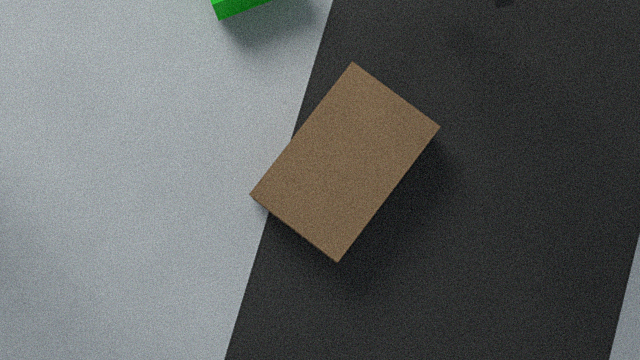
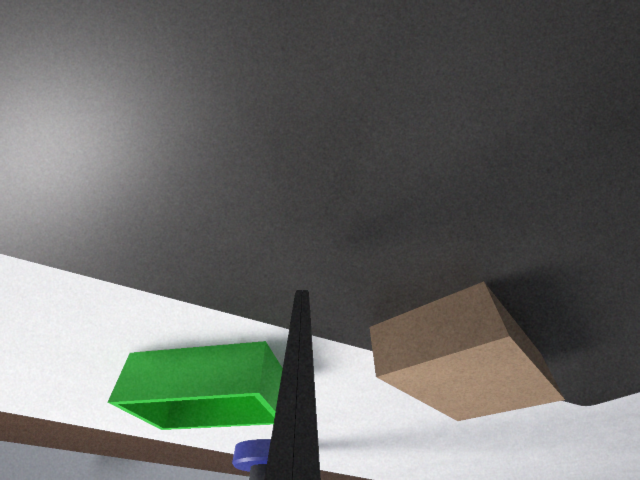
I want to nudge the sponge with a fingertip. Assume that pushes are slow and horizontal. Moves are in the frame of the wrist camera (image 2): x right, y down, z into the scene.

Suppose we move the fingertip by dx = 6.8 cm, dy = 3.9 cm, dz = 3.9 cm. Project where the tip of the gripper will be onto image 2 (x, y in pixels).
(434, 353)

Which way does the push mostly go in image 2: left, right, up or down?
right

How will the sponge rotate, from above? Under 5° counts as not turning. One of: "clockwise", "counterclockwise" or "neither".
neither
